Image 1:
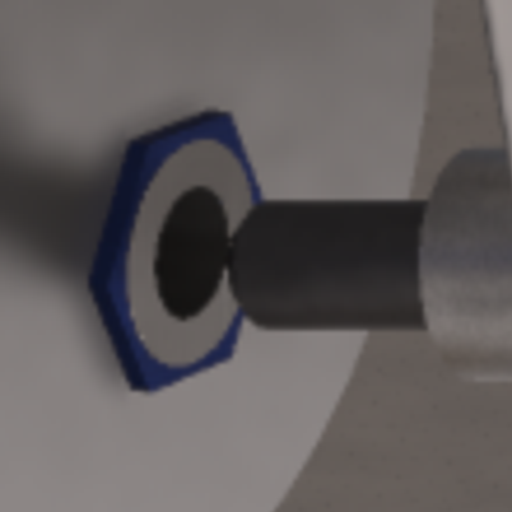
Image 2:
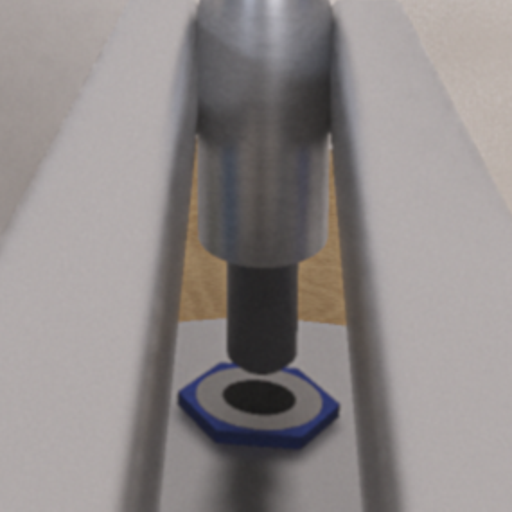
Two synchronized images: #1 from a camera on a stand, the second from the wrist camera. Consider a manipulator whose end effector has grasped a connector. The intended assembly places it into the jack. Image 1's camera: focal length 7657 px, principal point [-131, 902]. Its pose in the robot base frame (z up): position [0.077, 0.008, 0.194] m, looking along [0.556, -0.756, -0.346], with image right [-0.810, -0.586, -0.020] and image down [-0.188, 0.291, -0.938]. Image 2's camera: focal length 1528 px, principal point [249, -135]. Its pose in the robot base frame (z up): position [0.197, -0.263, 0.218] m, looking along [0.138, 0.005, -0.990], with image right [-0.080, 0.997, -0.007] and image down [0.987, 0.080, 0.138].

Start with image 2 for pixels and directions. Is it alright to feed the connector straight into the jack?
Not yet. Tilt the connector's rear end 4° right and 8° away from the camera, pivoting on its leading end. Then guide it straight in.
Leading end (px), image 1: [249, 265]
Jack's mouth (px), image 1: [191, 253]
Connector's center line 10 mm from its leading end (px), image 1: [454, 264]
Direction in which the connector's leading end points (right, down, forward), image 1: [-0.84, -0.04, 0.54]
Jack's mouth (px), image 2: [259, 397]
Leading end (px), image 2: [261, 360]
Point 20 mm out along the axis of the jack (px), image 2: [280, 151]
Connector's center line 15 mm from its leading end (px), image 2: [263, 186]
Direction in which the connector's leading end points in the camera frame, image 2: [0.00, 0.96, 0.27]
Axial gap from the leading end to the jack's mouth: 3 mm
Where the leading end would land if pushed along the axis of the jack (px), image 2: [258, 396]
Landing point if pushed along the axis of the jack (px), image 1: [191, 255]
